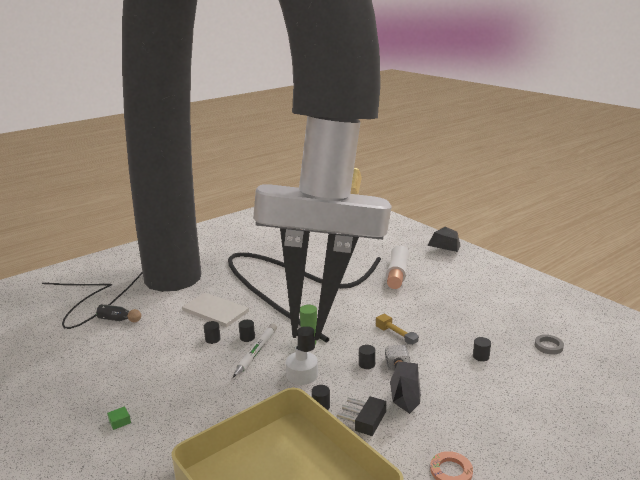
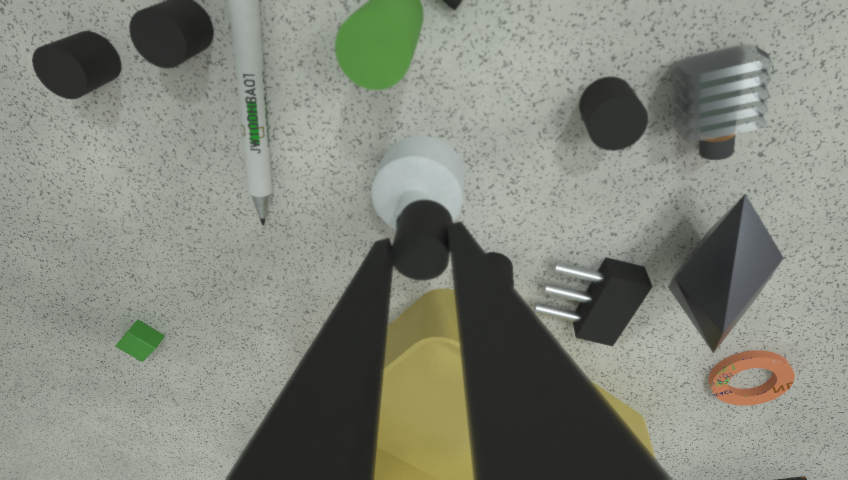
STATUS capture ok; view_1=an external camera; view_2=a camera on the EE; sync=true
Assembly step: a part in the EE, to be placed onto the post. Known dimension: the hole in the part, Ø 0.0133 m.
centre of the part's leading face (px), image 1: [306, 347]
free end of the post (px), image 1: [301, 347]
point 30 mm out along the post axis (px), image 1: [300, 322]
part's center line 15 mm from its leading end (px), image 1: [305, 334]
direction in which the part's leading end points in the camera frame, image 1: [0.03, 0.91, 0.42]
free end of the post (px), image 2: [410, 224]
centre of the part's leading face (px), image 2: [426, 222]
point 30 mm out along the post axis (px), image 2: [396, 282]
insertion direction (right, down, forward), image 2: [0.11, -0.58, 0.81]
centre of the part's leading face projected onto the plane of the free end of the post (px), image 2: [426, 221]
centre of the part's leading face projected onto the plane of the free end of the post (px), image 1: [306, 347]
